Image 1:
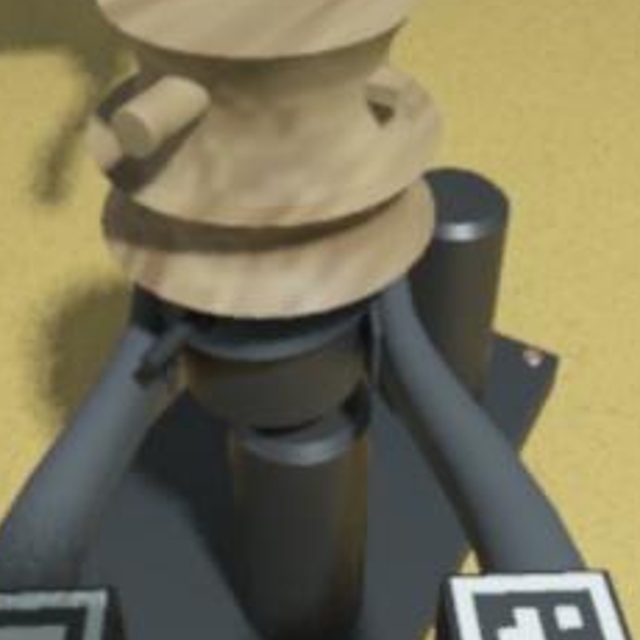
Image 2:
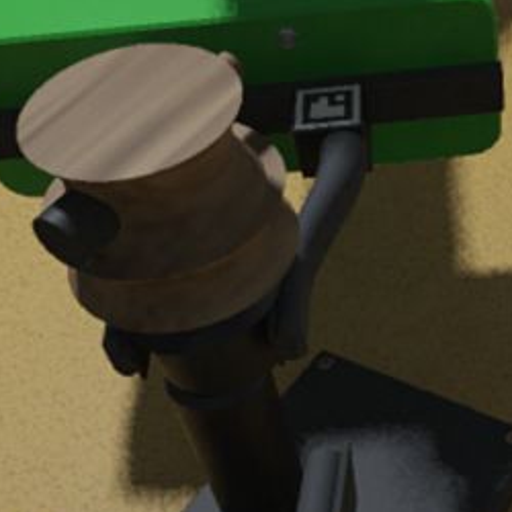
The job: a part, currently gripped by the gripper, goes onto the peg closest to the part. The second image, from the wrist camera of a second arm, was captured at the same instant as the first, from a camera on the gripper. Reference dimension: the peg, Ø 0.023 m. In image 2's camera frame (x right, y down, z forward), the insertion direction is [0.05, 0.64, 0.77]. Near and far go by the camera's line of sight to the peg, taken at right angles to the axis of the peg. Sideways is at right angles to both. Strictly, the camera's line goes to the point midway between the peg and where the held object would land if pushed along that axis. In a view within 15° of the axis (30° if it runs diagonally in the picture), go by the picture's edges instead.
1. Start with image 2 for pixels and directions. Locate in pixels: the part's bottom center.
(223, 346)
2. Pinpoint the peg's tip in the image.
(214, 364)
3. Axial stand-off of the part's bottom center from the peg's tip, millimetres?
6.9 mm
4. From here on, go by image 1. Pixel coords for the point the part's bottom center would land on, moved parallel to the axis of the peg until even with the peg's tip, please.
(273, 389)
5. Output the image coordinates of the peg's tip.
(298, 395)
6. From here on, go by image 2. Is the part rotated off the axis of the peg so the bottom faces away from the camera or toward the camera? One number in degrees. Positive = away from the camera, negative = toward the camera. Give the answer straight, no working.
+1.3
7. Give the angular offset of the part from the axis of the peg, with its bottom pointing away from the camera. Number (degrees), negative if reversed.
+1.3
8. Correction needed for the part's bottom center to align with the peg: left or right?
Left
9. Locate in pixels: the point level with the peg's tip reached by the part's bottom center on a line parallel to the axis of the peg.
(231, 367)
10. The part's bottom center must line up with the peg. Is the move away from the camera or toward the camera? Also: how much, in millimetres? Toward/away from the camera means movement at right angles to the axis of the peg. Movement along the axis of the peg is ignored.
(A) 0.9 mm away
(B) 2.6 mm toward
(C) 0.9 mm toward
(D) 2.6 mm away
D
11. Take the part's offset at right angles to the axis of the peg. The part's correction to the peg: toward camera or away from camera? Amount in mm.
Away from camera, 2.6 mm.
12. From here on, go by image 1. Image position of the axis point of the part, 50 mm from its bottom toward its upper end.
(263, 67)
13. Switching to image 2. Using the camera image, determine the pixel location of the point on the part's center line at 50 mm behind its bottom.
(151, 160)
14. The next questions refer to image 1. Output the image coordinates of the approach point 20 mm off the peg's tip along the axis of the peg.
(296, 301)
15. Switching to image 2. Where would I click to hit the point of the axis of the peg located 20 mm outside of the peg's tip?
(190, 299)
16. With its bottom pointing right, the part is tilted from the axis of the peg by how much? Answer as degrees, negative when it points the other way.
+1.1
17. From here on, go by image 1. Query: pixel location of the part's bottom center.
(272, 359)
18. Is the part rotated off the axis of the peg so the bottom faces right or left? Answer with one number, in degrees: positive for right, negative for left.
-0.6
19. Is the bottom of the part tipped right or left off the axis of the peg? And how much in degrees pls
Left, 0.6°
